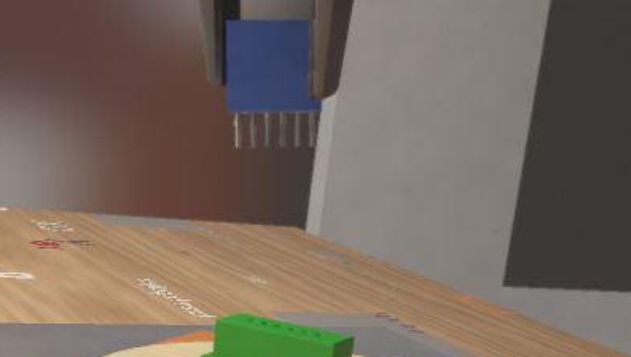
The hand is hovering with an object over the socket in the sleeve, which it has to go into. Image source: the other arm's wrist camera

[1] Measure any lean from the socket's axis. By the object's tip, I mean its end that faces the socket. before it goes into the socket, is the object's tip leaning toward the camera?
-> yes
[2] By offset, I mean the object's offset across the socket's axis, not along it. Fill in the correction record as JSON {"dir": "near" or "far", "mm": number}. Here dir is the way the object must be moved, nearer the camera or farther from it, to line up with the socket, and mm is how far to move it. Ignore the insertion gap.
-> {"dir": "near", "mm": 13.5}
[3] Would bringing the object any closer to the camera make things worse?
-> No
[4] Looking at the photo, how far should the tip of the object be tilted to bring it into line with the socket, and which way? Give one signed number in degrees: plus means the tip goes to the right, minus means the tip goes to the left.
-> -8°
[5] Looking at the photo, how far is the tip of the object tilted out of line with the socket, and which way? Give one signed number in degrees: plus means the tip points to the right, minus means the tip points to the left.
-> 8°
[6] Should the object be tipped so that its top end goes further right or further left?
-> right
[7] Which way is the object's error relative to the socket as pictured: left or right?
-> Left
